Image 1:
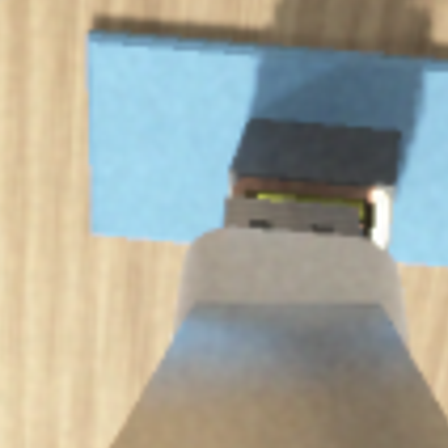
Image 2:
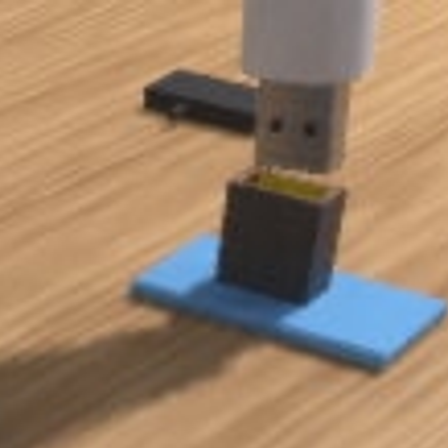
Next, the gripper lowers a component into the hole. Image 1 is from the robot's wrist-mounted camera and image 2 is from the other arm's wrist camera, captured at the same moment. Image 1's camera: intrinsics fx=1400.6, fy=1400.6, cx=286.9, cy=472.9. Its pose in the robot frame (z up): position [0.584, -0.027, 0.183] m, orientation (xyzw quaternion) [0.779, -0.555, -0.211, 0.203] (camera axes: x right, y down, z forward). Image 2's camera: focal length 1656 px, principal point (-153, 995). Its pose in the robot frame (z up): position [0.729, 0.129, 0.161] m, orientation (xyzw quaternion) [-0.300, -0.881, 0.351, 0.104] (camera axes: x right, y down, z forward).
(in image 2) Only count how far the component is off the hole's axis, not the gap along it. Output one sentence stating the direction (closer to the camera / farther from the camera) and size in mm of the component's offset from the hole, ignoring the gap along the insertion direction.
The component is 1.3 mm closer to the camera.
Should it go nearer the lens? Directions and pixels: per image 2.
No
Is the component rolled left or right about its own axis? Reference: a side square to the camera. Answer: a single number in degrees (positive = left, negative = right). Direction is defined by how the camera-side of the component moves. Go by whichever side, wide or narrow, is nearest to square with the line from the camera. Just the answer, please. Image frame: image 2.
29
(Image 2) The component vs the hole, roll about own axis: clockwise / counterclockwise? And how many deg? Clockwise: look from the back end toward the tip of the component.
Clockwise, 2°
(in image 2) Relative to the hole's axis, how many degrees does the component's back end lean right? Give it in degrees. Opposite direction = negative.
-5
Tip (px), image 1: (289, 223)
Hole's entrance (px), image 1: (308, 218)
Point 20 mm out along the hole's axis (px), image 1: (286, 318)
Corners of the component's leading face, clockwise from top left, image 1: (224, 194), (359, 205), (353, 251), (221, 241)
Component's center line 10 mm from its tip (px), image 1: (289, 274)
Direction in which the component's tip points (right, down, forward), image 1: [0.00, -0.57, 0.82]
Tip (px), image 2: (298, 166)
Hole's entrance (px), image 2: (287, 185)
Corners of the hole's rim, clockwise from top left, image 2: (241, 181), (257, 170), (333, 189), (317, 200)
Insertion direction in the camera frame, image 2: [0.03, 0.68, 0.73]
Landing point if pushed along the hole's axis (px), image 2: (294, 189)
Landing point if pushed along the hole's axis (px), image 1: (293, 209)
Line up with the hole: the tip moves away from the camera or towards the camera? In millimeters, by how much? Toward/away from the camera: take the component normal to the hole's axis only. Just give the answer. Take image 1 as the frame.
Away, 0.5 mm
